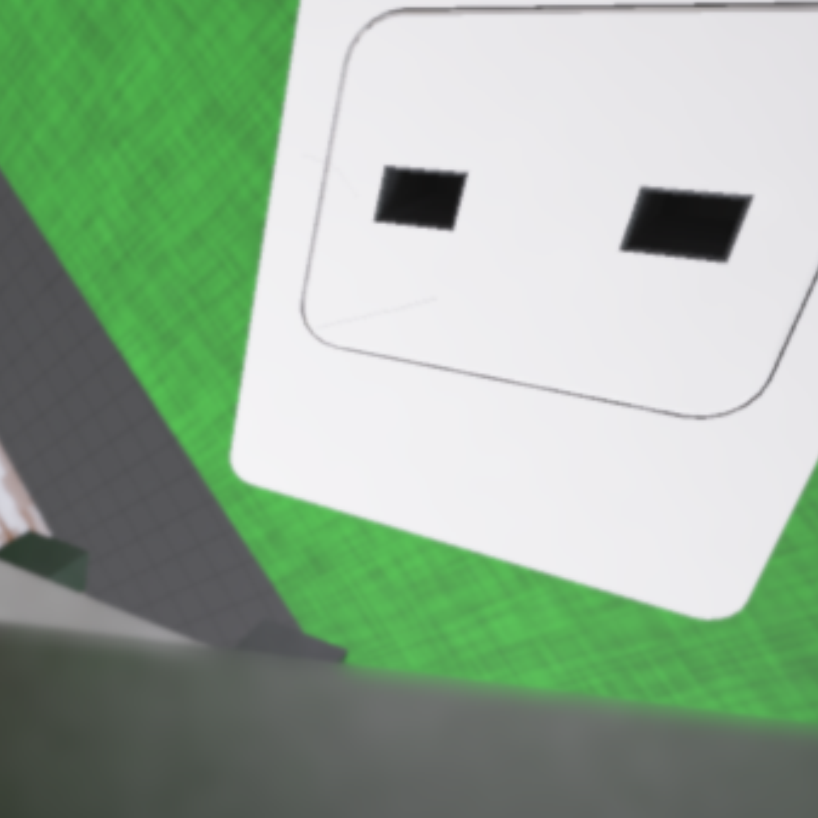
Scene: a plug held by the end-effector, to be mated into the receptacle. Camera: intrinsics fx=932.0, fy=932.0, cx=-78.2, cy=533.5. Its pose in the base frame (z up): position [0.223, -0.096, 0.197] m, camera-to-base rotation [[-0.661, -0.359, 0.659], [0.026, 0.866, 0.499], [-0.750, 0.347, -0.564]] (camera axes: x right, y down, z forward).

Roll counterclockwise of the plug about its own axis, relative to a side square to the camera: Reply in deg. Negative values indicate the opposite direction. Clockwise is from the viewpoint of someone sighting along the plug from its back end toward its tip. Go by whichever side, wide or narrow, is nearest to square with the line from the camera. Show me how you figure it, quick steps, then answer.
Across its tip, its midline runs from (31, 546) to (345, 668)
Square to the camera, that would run from (60, 473) to (291, 739)
So it's rolled about 35° counterclockwise
Final answer: 35
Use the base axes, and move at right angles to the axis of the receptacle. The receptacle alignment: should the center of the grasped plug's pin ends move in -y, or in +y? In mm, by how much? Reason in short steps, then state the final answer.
Move right ≈ 9.0 mm, along [-0.99, 0.04, -0.11]
Move down in the image ≈ -25.0 mm, along [0.03, 1.00, 0.00]
y: 9.0 × 0.04 + -25.0 × 1.0 = -24.6 mm
Final answer: -y, 24.6 mm
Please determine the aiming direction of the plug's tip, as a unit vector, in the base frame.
[0.12, 0.04, -0.99]
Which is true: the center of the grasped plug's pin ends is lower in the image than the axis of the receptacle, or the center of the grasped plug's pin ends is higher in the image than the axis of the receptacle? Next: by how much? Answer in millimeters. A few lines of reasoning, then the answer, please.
Tip at (171, 600), receptacle at (541, 210)
Gap along the axis ≈ 46.8 mm
Pushed straight in, it lands at (377, 424)
Its miss has a component of 242.4 px down in the image
Scale that way ≈ 9.69 px/mm
Offset = 242.4 / 9.69 = 25.0 mm
Final answer: Lower, 25.0 mm
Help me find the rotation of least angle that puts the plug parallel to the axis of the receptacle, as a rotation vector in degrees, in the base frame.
[-2, 1, 0]
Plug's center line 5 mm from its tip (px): (140, 626)
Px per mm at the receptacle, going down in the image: 11.5
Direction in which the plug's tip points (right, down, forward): [0.67, -0.35, 0.66]
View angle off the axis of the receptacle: 14°
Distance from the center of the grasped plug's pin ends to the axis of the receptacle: 26.6 mm
